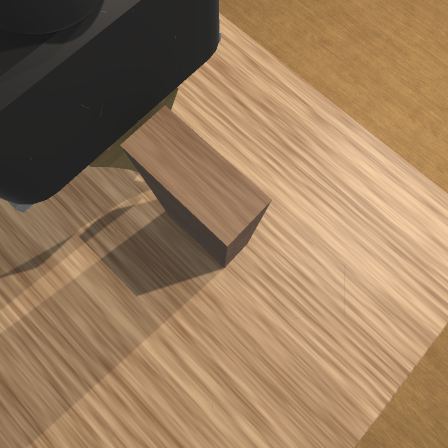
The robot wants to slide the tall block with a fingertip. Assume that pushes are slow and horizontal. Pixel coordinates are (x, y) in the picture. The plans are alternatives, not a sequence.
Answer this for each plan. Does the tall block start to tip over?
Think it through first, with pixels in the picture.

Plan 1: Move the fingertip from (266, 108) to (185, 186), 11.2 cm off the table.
Center of mass: (202, 209)
The push is 11.2 cm up, and the edge of the base is 1.3 cm past the center of mass.
Tipping takes table friction over about 0.1, and most tables have more.
Answer: Yes

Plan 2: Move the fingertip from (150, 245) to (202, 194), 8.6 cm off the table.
Center of mass: (202, 209)
The push is 8.6 cm up, and the edge of the base is 1.3 cm past the center of mass.
Tipping takes table friction over about 0.2, and most tables have more.
Answer: Yes
